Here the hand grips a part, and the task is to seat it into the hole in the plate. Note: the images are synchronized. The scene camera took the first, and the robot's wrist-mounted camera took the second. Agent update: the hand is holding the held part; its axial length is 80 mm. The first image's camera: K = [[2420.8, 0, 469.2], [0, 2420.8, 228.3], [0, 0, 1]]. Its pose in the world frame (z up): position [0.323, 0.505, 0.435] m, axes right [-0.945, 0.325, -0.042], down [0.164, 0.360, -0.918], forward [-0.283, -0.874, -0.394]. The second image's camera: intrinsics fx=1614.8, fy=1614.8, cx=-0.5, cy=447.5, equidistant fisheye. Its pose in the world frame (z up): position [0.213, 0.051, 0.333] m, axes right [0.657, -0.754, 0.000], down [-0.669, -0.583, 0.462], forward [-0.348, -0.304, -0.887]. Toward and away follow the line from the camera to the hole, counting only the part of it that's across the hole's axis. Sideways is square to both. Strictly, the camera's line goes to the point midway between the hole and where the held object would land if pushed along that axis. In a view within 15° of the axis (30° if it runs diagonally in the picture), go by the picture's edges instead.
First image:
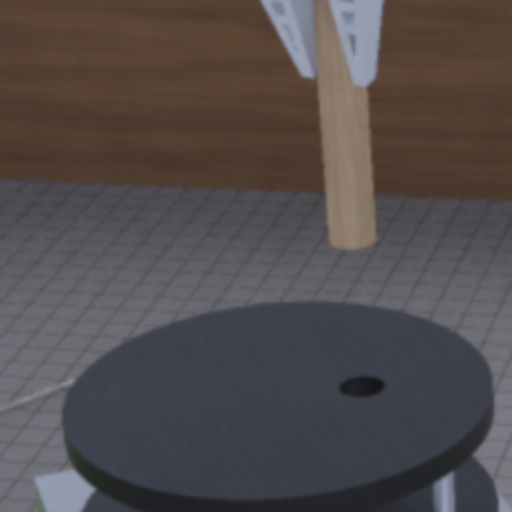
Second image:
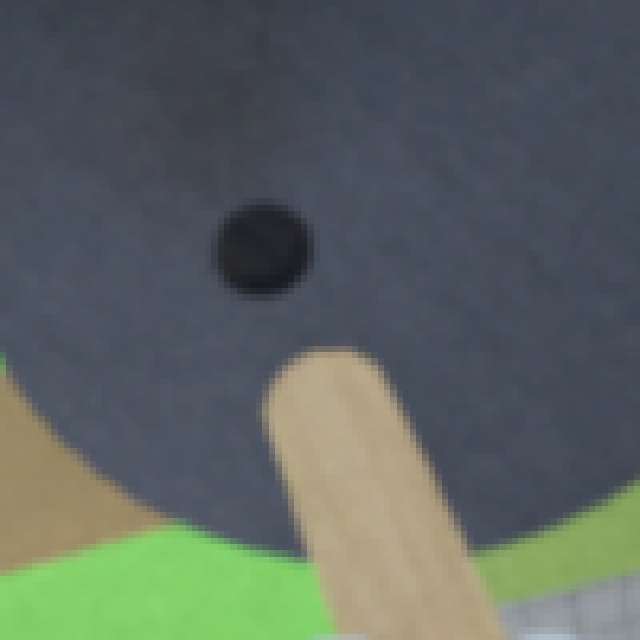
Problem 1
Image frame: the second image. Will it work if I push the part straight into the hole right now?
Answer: Yes. It's lined up and straight, so guide it straight in.
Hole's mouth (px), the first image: [362, 386]
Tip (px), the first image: [352, 239]
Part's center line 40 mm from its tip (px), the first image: [342, 83]
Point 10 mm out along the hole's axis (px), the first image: [359, 350]
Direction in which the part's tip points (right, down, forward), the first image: [0.04, 0.92, 0.39]
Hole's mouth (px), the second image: [263, 251]
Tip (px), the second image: [328, 407]
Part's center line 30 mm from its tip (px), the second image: [399, 587]
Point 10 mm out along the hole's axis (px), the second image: [277, 284]
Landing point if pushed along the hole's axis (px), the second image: [263, 251]
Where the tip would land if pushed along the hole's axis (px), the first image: [362, 386]
